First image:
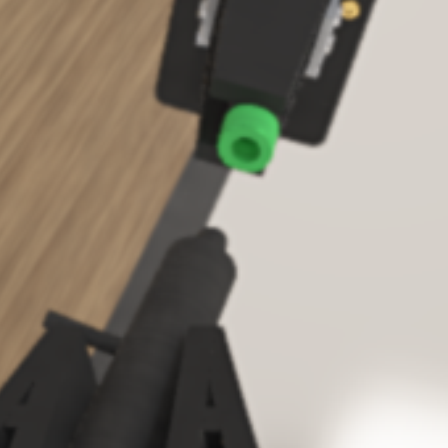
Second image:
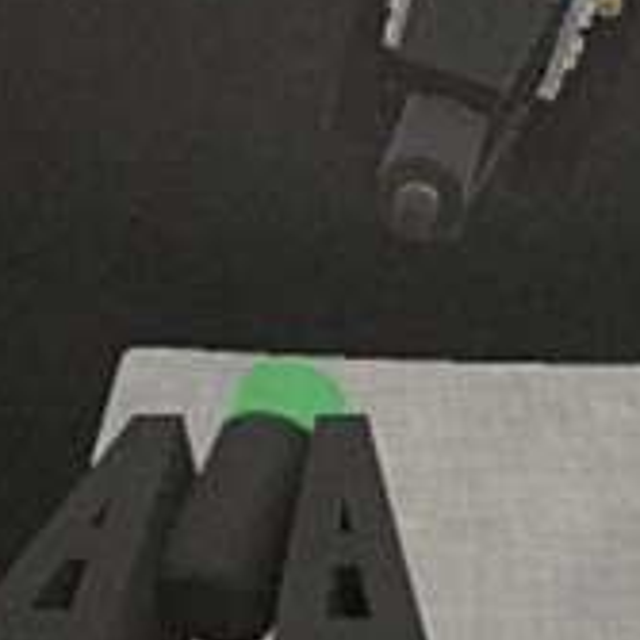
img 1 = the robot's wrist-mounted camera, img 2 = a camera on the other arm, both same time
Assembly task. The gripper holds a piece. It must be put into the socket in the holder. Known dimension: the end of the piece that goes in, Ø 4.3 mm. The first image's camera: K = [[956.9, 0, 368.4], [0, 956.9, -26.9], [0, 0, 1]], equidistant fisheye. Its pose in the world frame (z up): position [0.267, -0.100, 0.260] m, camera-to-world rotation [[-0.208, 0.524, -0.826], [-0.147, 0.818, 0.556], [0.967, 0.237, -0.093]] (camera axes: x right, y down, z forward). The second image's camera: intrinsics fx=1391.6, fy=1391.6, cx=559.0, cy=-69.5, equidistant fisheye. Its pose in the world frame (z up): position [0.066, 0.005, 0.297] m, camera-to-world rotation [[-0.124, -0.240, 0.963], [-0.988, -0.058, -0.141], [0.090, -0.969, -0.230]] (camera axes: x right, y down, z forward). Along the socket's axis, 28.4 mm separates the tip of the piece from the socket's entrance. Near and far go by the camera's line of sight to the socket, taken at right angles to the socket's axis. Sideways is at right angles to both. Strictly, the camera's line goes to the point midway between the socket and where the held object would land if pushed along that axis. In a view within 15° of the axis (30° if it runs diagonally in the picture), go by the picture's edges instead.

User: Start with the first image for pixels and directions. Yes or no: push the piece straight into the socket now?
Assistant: No. Tilt the piece's back end 7 degrees right and 3 degrees to the near side, pivoting on its tip. Shift the piece 1.4 mm right and 3.9 mm to the far side. Then guide it straight in.
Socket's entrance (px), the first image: [245, 150]
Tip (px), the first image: [214, 236]
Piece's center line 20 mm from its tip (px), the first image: [167, 340]
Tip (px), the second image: [411, 224]
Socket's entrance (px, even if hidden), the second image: [295, 396]
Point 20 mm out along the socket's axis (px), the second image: [351, 258]
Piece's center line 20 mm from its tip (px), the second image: [437, 142]
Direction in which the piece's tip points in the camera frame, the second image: [-0.05, 0.26, -0.96]
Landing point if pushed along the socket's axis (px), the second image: [342, 414]
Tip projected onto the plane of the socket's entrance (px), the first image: [242, 127]
